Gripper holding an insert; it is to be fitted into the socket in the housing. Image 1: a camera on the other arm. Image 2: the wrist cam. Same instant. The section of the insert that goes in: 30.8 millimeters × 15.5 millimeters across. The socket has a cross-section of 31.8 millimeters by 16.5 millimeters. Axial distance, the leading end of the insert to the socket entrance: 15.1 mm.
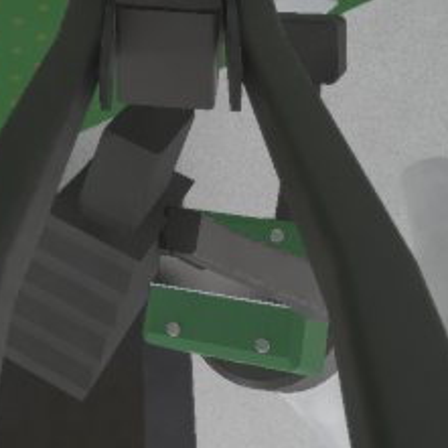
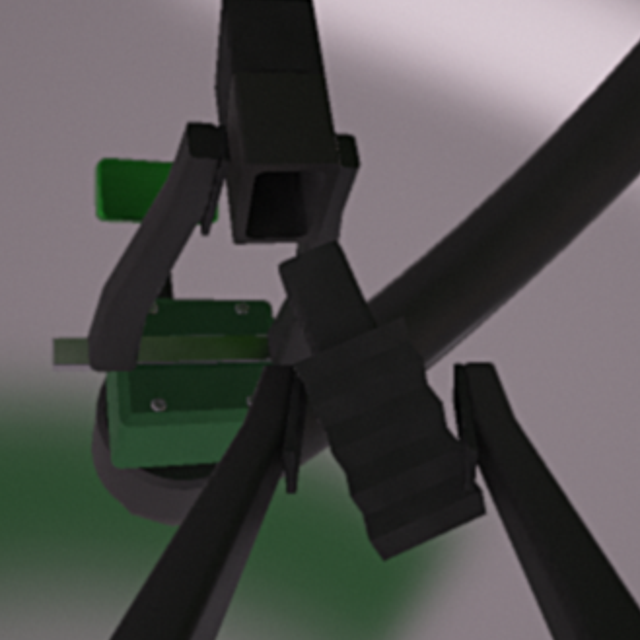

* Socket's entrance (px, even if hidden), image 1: x=174, y=62
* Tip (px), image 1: x=152, y=118
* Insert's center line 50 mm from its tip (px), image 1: x=93, y=276
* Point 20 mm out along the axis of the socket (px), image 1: x=173, y=130
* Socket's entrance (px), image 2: x=283, y=206
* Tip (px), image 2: x=310, y=266
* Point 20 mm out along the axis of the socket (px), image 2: x=294, y=281
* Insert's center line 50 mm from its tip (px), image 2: x=394, y=457
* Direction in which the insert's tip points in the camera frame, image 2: [-0.41, -0.91, 0.09]
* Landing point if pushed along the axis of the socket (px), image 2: x=301, y=211
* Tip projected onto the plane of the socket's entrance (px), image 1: x=153, y=66
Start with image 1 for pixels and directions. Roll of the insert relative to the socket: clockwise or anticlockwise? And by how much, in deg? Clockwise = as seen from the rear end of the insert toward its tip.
Anticlockwise, 14°
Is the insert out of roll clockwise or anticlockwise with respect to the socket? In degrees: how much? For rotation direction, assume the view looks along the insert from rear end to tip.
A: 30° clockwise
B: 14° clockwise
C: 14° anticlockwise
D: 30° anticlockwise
C
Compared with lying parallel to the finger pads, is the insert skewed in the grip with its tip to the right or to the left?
Right
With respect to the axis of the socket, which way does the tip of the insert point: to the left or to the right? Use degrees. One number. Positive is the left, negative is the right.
-18
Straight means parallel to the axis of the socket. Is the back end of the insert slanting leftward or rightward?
It slants leftward.
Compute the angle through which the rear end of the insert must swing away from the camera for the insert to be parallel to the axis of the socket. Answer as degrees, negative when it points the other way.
6
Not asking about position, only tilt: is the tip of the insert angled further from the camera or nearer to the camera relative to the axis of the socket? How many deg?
Further, 6°
